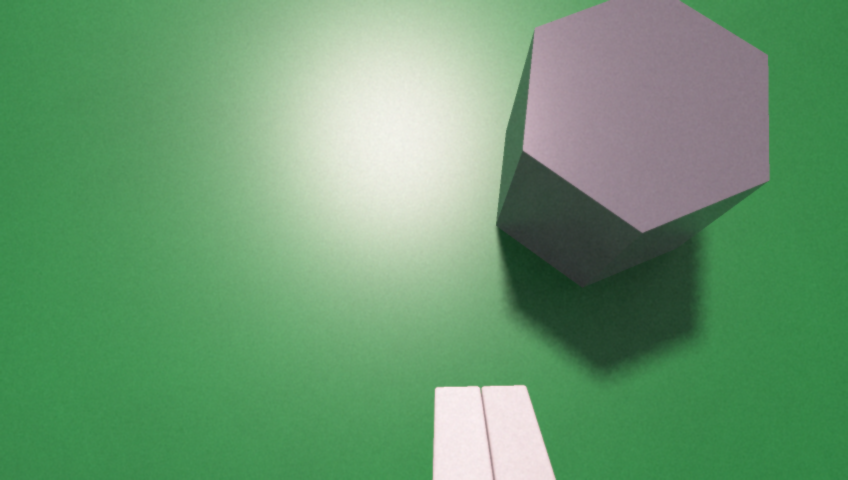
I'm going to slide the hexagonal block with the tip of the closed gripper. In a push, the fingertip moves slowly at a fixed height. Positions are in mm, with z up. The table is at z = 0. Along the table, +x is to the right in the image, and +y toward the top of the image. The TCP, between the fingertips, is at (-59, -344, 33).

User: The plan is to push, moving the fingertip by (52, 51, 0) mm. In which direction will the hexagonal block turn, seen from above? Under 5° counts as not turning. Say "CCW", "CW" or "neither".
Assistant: CCW
